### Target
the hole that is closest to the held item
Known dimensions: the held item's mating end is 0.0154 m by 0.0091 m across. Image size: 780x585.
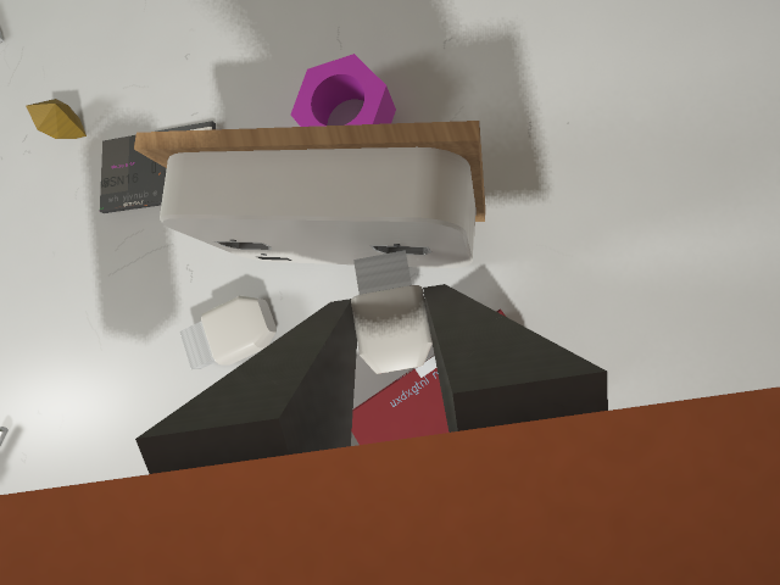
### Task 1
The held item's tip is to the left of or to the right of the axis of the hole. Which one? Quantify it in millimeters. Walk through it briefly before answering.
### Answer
Leading end at (380, 258), hole at (402, 250)
Gap along the axis ≈ 3.1 mm
Pushed straight in, it lands at (381, 248)
Its miss has a component of 20.6 px left
Scale that way ≈ 3.3 px/mm
Offset = 20.6 / 3.3 = 6.2 mm
So: 6.2 mm left
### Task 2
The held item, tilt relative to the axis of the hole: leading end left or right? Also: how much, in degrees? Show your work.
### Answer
Leading end at (380, 258)
30 mm back along its center line: (397, 357)
If it were straight, that would be at (372, 358)
The difference has a component of 25.1 px right
At about 3.43 px/mm, that's 25.1 / 3.43 = 7.3 mm
Its back end leans asin(7.3 / 30) = 14° that way, so its leading end points left
So: 14° left
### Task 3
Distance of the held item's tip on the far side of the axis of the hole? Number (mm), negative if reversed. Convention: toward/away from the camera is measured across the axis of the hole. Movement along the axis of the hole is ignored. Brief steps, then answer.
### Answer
Leading end at (380, 258), hole at (402, 250)
Gap along the axis ≈ 3.1 mm
Pushed straight in, it lands at (381, 248)
Its miss has a component of 0.4 px to the near side
Scale that way ≈ 0.72 px/mm
Offset = 0.4 / 0.72 = 0.6 mm
So: -0.6
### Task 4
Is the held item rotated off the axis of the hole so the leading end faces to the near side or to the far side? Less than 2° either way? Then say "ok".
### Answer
Far side
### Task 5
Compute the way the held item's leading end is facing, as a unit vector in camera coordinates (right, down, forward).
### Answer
[-0.17, -0.97, 0.18]
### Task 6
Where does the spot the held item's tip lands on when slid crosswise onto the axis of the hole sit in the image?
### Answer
(401, 260)
